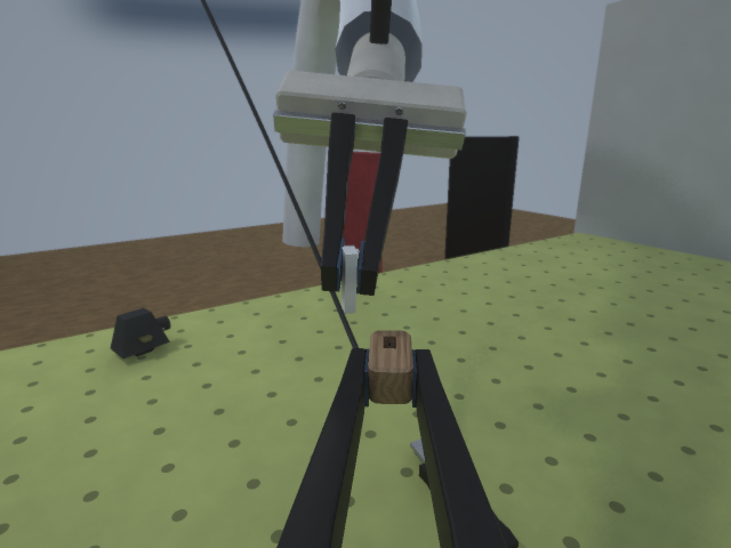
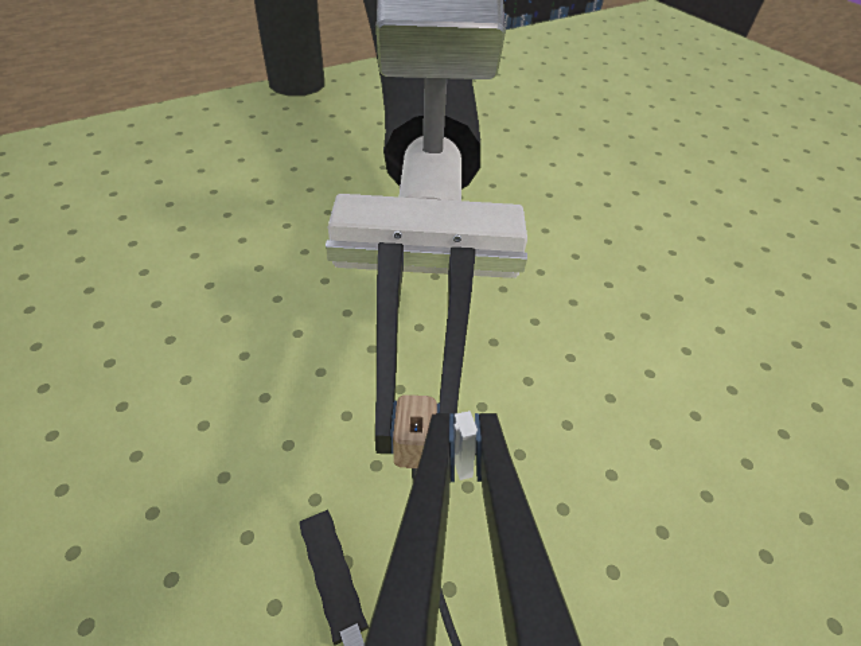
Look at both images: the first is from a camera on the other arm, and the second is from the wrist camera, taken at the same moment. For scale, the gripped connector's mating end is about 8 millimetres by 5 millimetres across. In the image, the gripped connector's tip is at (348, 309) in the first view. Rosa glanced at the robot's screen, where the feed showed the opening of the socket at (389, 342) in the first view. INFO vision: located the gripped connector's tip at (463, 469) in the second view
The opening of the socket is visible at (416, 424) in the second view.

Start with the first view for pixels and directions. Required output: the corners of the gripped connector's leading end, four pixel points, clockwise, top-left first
(341, 305), (352, 304), (355, 313), (344, 314)
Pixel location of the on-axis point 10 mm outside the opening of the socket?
(389, 321)
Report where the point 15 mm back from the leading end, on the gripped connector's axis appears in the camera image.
(349, 279)
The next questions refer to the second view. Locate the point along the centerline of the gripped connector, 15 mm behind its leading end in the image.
(464, 447)
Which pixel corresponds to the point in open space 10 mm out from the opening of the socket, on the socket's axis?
(417, 408)
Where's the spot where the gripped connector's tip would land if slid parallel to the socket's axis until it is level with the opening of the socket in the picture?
(462, 472)
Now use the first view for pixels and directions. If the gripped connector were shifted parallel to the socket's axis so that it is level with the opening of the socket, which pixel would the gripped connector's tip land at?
(348, 312)
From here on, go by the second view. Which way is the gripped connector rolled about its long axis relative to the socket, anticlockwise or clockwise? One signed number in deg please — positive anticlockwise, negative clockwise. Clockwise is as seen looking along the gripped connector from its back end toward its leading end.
16.0
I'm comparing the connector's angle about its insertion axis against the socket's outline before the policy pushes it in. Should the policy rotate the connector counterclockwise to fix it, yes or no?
No.
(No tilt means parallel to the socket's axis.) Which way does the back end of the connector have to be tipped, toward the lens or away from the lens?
Away from the lens
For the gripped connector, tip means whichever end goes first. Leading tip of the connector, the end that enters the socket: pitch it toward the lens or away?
Toward the lens
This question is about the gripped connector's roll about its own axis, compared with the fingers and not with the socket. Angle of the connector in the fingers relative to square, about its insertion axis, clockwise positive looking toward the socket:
-15.8°
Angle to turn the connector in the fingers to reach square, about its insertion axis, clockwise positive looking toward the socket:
+15.8°
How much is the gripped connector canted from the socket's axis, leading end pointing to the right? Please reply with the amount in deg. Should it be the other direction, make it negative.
3.0
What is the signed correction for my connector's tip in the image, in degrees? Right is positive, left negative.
-3.0°
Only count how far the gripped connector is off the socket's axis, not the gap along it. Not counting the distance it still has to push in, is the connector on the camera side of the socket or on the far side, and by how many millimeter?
On the camera side, 20.3 mm.
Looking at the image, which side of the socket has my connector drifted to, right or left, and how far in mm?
Right, 20.0 mm
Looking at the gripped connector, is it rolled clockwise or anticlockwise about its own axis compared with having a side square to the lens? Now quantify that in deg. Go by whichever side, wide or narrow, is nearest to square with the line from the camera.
Anticlockwise, 20.6°
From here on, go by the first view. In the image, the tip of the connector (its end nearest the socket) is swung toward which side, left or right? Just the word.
left
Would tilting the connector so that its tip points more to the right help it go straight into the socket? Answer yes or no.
yes
